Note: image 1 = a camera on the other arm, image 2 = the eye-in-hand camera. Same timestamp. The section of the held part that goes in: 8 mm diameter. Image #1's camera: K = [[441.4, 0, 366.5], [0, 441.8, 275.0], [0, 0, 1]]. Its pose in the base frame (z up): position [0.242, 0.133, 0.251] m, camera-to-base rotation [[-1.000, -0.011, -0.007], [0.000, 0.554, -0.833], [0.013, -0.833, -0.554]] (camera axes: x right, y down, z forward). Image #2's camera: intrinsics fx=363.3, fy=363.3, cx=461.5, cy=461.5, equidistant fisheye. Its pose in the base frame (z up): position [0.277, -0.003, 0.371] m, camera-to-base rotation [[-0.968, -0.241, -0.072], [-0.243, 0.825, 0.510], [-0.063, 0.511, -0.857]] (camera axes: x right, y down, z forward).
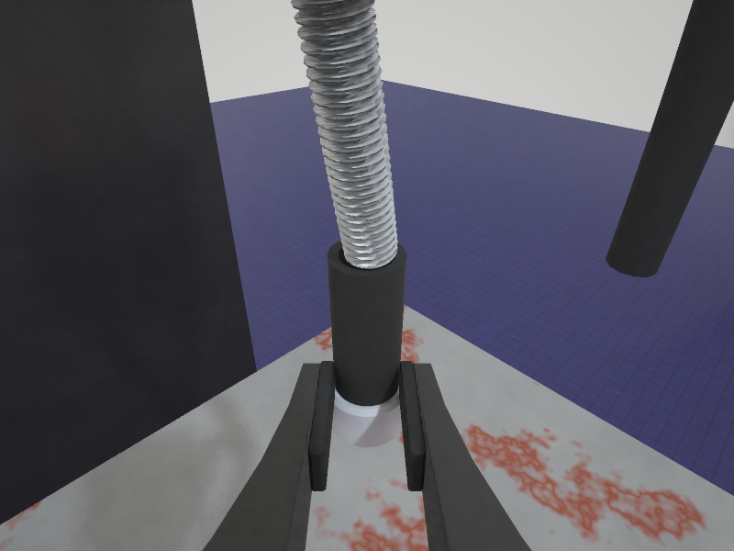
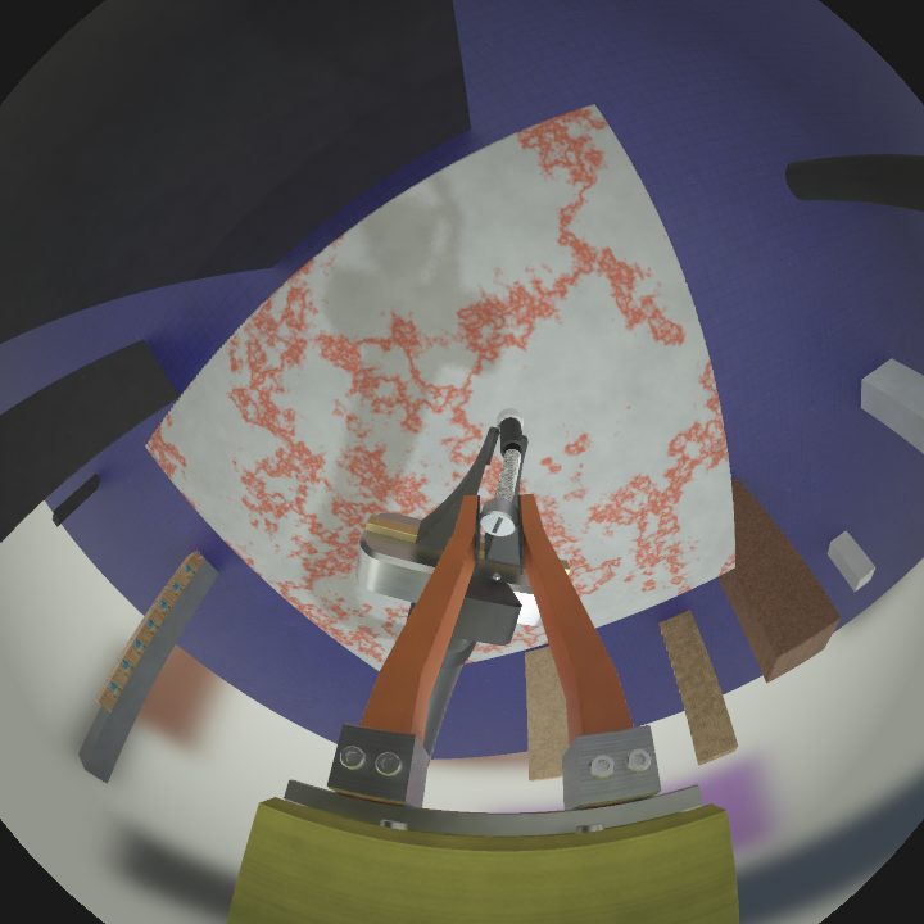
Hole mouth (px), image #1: (366, 254)
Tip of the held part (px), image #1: (371, 251)
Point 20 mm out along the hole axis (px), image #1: (366, 116)
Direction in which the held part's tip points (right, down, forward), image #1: [0.12, 0.69, 0.71]
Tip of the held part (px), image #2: (513, 455)
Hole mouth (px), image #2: (512, 450)
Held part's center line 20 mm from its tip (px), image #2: (507, 483)
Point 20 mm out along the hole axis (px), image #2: (514, 472)
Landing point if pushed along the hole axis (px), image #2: (513, 453)
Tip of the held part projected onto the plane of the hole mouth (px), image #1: (371, 259)
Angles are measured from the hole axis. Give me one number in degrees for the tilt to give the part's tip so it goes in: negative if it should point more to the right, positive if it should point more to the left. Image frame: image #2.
+11.0°
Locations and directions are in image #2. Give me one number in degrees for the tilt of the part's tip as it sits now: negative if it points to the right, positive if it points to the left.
-11.0°
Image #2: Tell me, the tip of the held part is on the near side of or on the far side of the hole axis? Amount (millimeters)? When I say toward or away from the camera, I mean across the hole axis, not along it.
Far side, 1.6 mm
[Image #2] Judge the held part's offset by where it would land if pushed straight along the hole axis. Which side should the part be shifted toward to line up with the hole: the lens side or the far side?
the lens side
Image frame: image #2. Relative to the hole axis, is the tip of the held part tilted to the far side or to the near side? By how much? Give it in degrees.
Near side, 8.7°
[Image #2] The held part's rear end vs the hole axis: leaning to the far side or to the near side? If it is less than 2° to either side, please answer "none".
Far side
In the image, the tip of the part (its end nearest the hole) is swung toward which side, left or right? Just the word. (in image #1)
right
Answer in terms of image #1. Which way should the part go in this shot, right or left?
It should go left.
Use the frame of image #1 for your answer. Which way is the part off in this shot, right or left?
It's off to the right.
